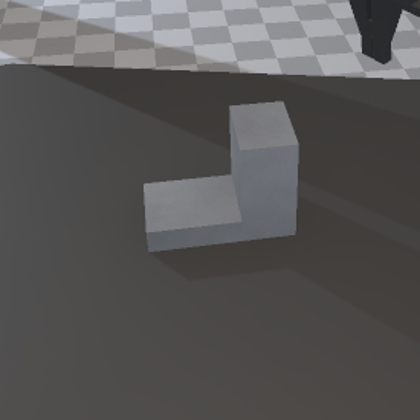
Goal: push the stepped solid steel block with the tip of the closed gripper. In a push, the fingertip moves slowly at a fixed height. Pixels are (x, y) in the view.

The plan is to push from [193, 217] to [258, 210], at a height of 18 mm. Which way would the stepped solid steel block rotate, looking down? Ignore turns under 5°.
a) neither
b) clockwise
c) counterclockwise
c
